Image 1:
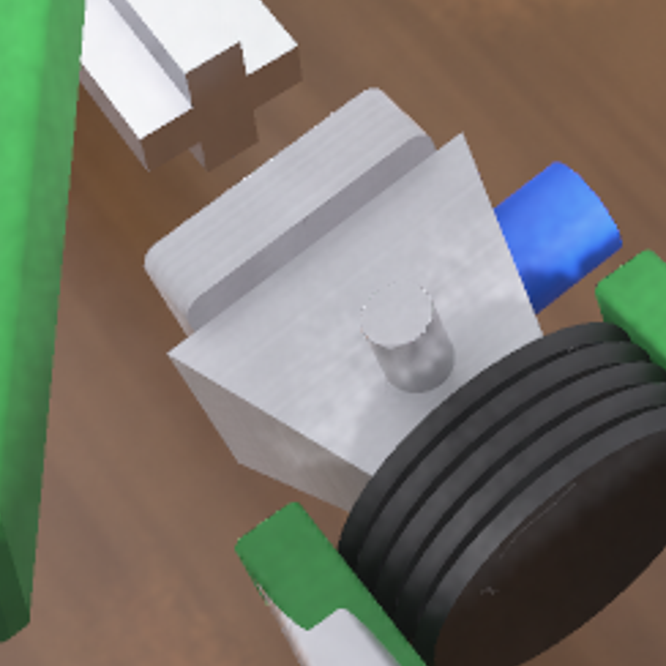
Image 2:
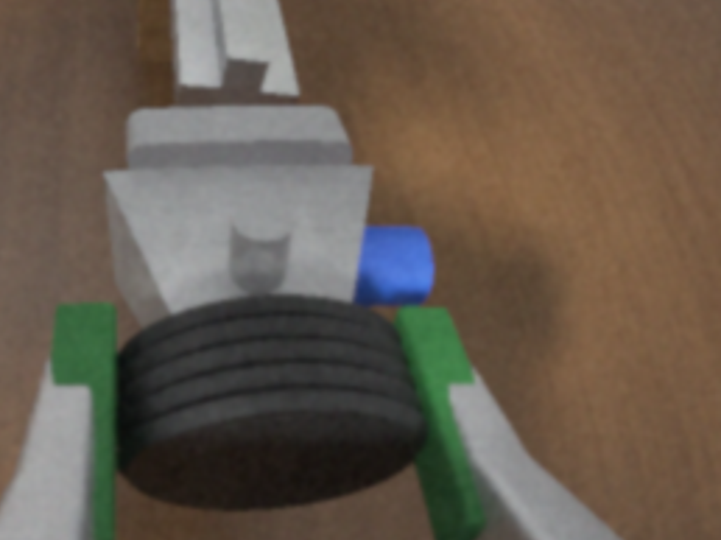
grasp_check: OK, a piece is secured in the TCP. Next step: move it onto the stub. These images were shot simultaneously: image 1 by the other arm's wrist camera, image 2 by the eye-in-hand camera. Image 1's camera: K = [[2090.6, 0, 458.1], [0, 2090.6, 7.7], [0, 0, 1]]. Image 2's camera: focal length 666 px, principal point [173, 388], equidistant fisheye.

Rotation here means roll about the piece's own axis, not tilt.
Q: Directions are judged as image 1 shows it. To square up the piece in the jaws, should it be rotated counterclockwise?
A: no

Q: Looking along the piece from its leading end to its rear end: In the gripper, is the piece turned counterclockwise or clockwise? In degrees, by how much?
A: clockwise, 3°
